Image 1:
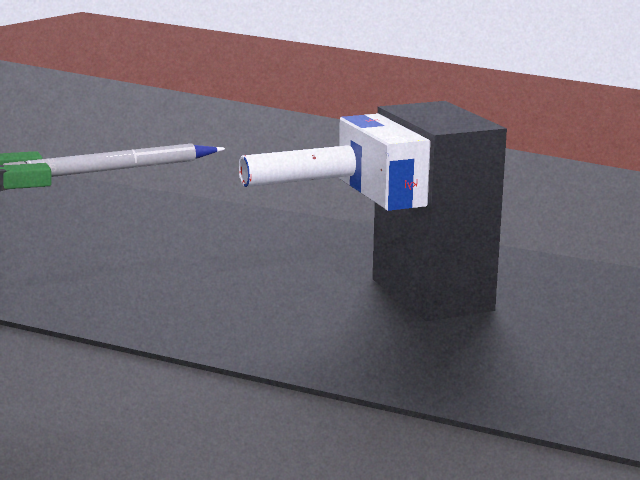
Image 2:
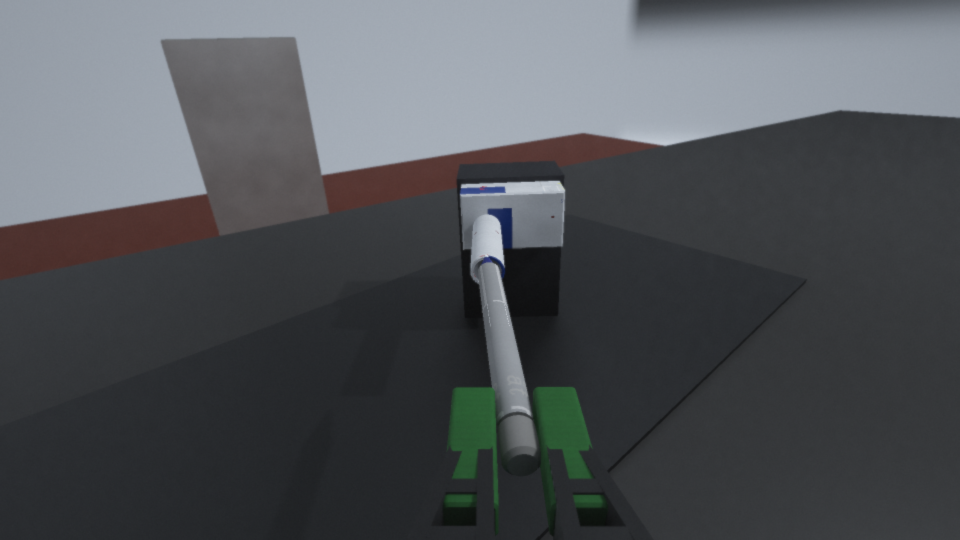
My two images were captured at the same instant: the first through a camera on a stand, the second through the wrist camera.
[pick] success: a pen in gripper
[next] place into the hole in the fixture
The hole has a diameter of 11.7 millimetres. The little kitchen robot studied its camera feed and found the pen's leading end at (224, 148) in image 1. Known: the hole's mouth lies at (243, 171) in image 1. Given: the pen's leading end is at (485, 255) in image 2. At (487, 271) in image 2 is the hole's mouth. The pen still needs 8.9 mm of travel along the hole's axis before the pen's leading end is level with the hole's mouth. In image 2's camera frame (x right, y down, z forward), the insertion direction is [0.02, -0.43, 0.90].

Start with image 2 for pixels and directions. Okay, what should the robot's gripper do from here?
Swing the pen's tail end 4° left, pivoting on its leading end. Shift the pen 11 mm to the far side. Then guide it straight in.
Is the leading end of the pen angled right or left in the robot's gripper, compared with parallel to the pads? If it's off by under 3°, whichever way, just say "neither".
Left
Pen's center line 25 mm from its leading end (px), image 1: (172, 154)
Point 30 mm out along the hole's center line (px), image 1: (180, 177)
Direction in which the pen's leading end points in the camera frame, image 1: [0.89, -0.13, 0.43]
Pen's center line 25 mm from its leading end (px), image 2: (490, 284)
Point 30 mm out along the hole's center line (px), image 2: (488, 308)
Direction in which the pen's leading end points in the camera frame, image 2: [-0.05, -0.43, 0.90]
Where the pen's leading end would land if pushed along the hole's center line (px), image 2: (485, 246)
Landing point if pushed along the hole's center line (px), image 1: (243, 146)
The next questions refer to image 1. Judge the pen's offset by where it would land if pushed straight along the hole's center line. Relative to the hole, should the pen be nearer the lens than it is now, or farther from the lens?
Farther
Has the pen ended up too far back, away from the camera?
No
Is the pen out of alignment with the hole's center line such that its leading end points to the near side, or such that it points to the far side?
Far side
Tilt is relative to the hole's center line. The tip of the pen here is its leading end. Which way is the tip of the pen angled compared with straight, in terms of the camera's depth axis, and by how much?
Away from the camera, 4°
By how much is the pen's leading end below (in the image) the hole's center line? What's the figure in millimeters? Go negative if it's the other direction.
-11
